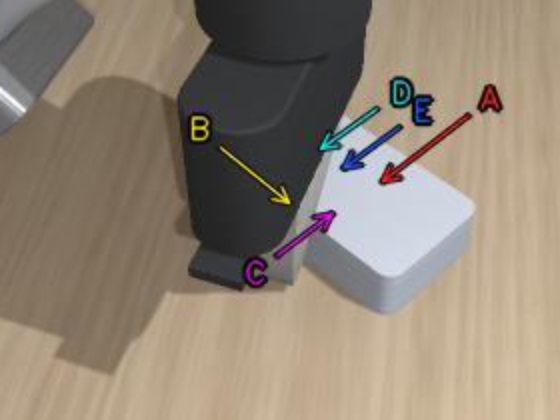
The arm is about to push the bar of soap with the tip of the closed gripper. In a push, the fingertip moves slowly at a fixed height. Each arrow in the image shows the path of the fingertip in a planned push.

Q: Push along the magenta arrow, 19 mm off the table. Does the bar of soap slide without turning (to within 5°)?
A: Yes
